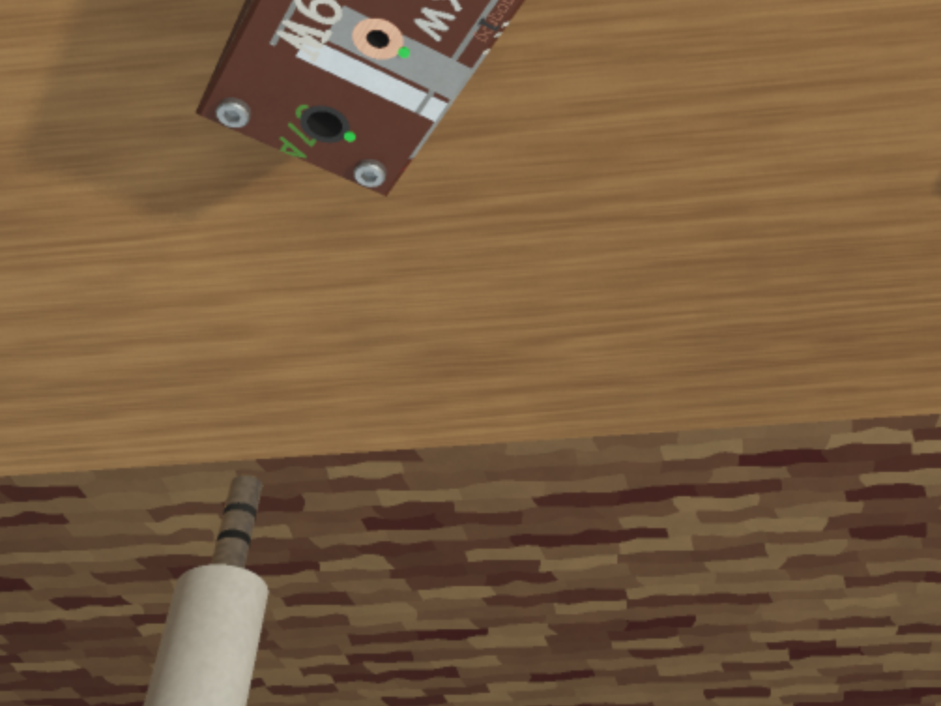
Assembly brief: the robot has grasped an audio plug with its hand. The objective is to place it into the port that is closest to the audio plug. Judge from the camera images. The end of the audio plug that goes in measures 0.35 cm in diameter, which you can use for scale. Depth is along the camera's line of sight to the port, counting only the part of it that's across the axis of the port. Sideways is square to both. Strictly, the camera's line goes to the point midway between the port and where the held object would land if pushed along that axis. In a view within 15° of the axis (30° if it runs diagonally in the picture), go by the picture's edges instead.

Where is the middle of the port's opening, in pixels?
x=377, y=38
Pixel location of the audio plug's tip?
x=247, y=481
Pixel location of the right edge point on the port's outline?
x=389, y=42
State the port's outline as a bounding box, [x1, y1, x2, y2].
[366, 29, 389, 48]
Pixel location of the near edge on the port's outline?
x=380, y=30
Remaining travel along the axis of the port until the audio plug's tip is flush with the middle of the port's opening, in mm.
85 mm
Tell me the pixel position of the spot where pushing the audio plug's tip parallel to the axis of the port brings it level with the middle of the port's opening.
x=377, y=37
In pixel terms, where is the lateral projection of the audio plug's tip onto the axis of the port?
x=247, y=482
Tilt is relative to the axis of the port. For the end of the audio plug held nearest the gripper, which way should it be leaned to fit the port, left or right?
left
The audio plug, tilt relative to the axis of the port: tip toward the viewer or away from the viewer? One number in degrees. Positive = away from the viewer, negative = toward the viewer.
+5
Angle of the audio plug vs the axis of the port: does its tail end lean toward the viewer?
Yes
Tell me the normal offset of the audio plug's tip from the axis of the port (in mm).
0 mm
